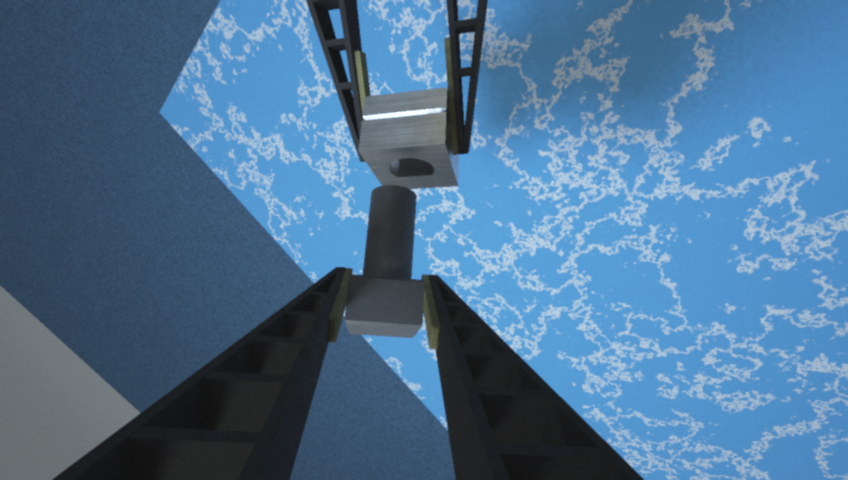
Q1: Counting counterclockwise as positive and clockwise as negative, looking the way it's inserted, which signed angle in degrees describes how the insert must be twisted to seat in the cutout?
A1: 20°

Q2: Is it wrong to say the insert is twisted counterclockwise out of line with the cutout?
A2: Yes

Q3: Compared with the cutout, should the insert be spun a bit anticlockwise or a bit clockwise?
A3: anticlockwise

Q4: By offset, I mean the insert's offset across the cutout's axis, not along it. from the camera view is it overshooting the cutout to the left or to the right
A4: to the left
